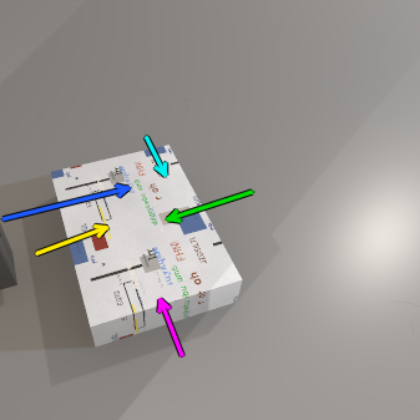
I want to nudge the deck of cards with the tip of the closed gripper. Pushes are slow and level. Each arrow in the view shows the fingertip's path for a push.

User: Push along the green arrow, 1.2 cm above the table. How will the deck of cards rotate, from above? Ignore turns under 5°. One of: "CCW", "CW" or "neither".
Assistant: neither
